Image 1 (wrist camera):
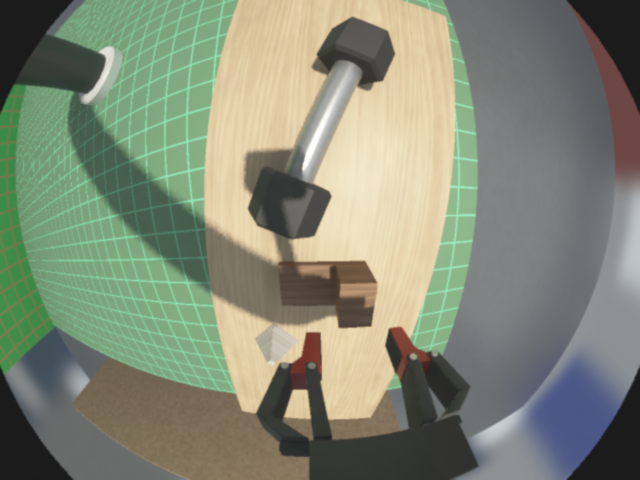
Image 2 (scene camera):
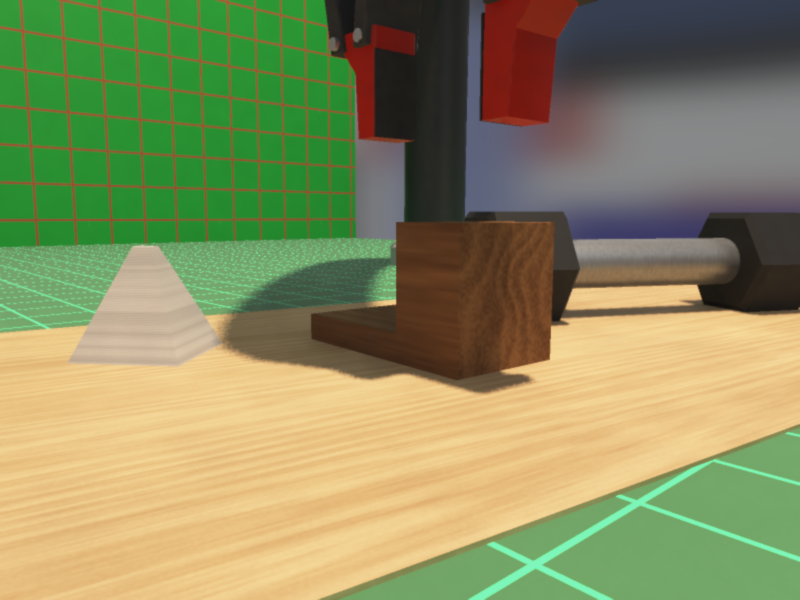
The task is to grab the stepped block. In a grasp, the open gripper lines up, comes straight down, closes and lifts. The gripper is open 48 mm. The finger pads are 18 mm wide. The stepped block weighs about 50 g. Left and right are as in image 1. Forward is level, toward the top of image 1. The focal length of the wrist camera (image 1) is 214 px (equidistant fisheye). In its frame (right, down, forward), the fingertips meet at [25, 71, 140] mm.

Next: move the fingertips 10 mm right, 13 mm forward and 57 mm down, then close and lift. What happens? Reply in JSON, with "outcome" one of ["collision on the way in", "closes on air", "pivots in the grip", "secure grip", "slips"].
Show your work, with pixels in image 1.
Open fingertips: [330, 286] and [381, 284]
Their height above the table: 18 mm
Way in: clear.
The fingers overlap it by 29 mm from their tips.
Width at the pads: 28 mm
Once gripped, the pads press on it head-on.
Weight: about 50 g
Center of mass: [339, 290], 12 mm horizontally from the middle of where it's gripped
The pads can hold that.
Answer: {"outcome": "secure grip"}

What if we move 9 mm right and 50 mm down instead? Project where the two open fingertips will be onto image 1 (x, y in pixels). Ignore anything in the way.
[330, 303] and [381, 300]

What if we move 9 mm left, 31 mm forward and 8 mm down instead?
[306, 299] and [377, 296]

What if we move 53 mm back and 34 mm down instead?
[320, 355] and [368, 353]

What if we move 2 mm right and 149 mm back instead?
[322, 425] and [363, 422]
